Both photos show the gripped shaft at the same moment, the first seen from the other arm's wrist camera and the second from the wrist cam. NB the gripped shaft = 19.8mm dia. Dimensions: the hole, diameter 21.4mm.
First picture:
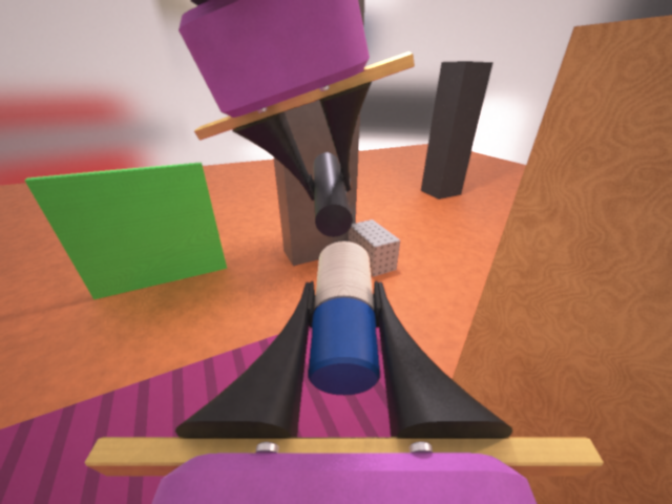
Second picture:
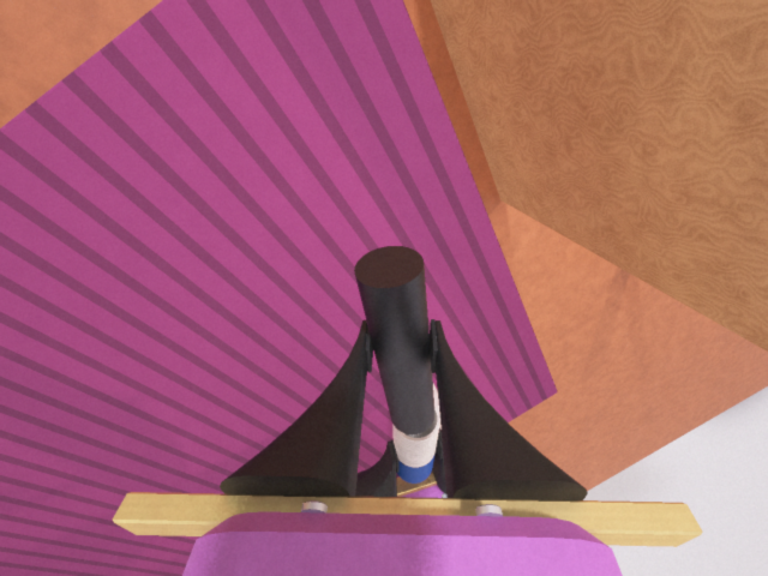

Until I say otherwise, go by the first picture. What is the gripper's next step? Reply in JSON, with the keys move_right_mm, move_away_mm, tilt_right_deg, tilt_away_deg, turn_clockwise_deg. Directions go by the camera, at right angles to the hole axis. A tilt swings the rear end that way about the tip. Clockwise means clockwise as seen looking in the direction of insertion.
{"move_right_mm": 5.5, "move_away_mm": 8.2, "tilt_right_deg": 5, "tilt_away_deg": -3, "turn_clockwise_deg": 0}
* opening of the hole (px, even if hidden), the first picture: [344, 261]
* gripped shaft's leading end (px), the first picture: [333, 221]
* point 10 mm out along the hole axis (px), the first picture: [344, 248]
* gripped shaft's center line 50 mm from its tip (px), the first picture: [328, 182]
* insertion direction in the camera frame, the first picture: [0.00, 0.64, -0.77]
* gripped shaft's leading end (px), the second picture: [412, 412]
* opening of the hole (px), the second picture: [416, 417]
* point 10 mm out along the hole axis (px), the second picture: [416, 407]
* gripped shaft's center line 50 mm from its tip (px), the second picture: [400, 338]
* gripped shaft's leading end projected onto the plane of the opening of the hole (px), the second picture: [411, 435]
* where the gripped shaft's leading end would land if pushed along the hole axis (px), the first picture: [332, 247]
